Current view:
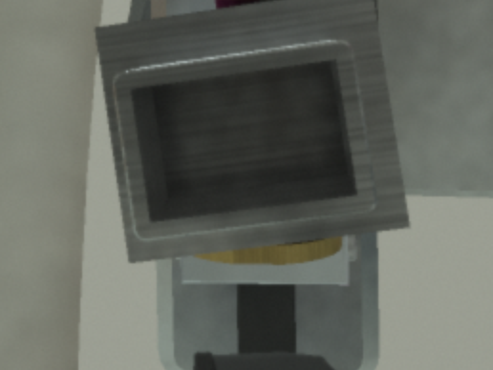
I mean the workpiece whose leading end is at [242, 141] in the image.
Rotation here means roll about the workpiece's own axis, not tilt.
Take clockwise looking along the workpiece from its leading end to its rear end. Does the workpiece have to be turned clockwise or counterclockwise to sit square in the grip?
clockwise
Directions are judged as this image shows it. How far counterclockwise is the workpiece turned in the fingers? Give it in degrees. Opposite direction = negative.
8
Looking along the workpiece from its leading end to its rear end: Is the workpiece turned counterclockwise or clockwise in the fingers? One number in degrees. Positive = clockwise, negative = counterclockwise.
-8
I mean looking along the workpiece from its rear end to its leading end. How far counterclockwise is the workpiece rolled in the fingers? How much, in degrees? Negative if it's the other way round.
-8
